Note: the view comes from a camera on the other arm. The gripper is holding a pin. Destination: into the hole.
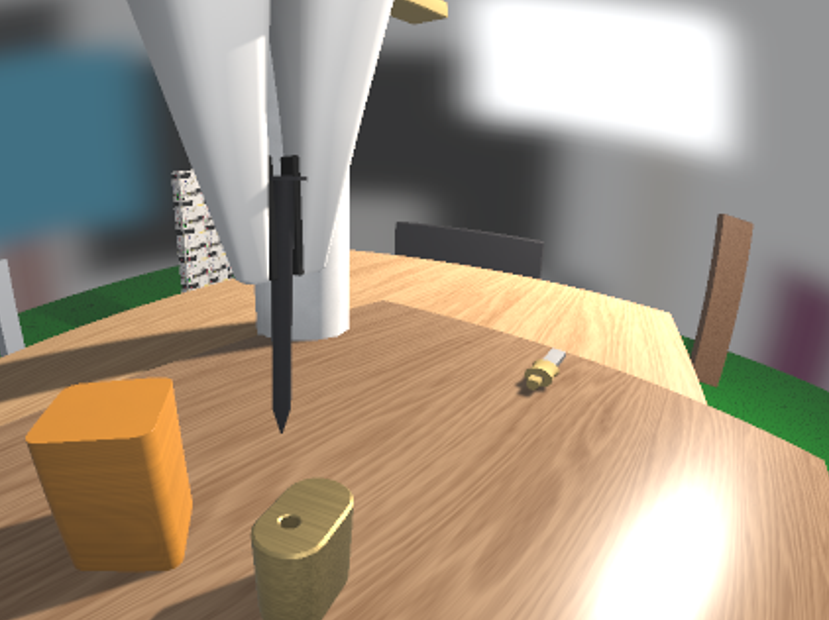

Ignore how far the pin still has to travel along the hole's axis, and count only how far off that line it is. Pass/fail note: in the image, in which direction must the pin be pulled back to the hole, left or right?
Right
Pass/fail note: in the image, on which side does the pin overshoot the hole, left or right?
Left
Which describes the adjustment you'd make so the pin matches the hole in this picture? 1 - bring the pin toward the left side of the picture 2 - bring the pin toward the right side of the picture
2
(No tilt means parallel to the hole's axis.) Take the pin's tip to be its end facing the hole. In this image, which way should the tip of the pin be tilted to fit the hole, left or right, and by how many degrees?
Right, 2 degrees
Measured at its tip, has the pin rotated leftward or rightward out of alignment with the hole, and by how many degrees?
Leftward, 2°
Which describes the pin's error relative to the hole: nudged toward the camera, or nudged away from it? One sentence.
It's nudged away from the camera.
